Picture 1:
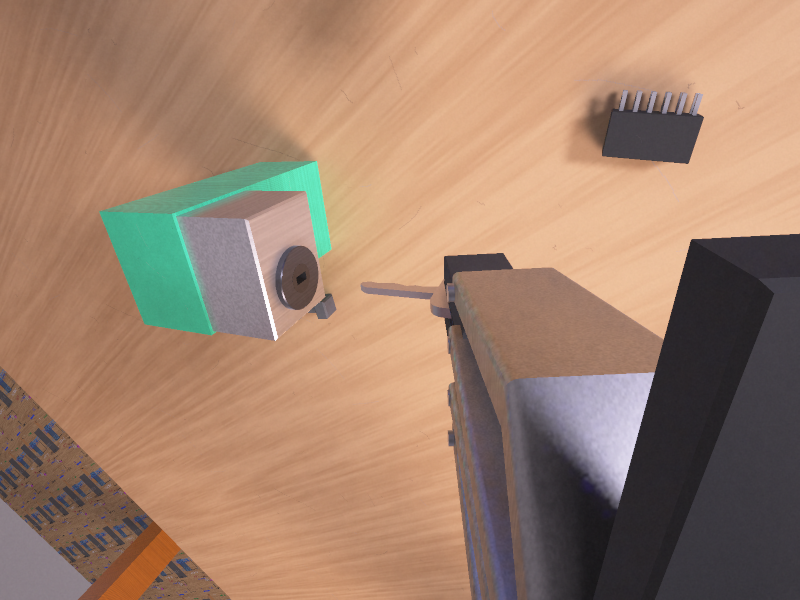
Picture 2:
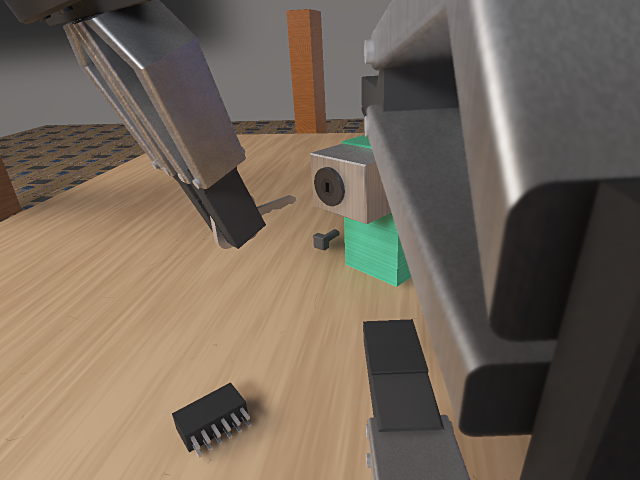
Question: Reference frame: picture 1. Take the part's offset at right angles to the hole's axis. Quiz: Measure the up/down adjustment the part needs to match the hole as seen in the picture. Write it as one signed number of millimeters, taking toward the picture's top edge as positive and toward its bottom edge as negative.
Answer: +1.0 mm

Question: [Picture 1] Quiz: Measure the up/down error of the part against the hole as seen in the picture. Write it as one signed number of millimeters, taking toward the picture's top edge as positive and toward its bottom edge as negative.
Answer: -1.0 mm
